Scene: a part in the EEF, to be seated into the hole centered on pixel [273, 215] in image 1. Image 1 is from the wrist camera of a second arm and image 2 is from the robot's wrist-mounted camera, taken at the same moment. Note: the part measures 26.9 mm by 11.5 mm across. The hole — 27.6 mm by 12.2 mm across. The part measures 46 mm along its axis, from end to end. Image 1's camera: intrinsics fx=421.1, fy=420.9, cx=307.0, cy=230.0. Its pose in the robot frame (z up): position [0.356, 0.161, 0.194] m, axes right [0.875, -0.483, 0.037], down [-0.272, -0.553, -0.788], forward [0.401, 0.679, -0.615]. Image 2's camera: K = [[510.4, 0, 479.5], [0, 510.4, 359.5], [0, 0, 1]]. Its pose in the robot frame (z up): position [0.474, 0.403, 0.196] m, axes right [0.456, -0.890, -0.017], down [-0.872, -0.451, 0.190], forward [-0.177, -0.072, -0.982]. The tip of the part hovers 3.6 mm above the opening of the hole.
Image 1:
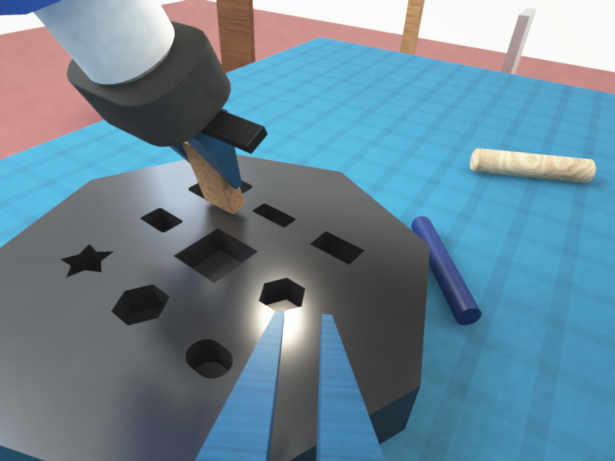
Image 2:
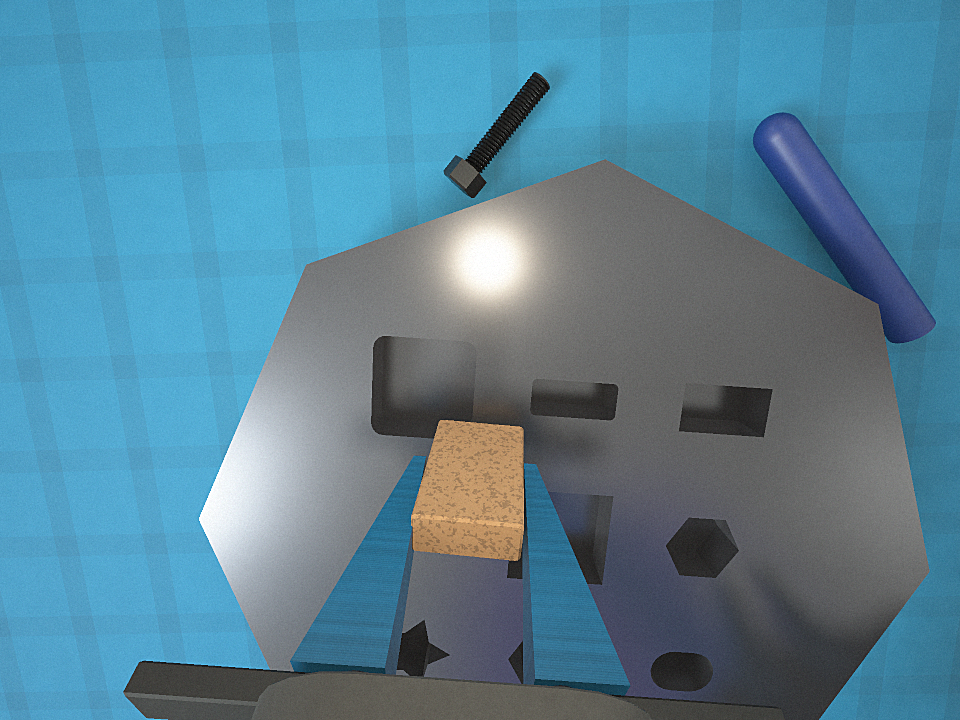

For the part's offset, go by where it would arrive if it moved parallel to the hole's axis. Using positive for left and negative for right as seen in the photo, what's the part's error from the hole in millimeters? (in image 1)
+30.3 mm
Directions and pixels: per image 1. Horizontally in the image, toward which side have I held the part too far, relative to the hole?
The left.
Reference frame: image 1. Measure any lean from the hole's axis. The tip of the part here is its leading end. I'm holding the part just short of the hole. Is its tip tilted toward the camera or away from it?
Away from the camera.
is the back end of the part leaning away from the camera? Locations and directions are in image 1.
no
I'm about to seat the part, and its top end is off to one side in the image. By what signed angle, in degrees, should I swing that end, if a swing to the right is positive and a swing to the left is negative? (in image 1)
11°
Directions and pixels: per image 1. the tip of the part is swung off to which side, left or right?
right
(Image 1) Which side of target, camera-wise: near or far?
Far.
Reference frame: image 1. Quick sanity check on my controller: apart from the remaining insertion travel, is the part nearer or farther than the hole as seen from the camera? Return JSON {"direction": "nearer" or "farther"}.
{"direction": "farther"}
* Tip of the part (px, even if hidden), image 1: (225, 202)
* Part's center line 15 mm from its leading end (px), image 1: (218, 184)
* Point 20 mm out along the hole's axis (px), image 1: (273, 188)
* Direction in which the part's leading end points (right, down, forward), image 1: [0.13, 0.68, 0.72]
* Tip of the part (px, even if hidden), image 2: (480, 437)
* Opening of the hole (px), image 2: (574, 399)
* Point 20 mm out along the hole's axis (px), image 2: (585, 418)
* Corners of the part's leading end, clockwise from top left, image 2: (441, 420), (521, 427), (518, 454), (440, 447)
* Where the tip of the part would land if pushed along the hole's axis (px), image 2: (480, 433)
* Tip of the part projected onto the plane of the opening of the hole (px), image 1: (225, 207)
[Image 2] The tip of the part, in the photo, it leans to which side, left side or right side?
right
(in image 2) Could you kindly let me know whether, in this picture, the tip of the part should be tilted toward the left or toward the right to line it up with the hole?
The tip should be tilted toward the left.
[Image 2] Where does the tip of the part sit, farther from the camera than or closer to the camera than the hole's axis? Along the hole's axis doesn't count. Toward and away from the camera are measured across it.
Farther
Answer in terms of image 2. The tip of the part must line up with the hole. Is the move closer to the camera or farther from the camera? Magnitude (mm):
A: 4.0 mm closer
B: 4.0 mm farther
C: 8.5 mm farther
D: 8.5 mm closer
A
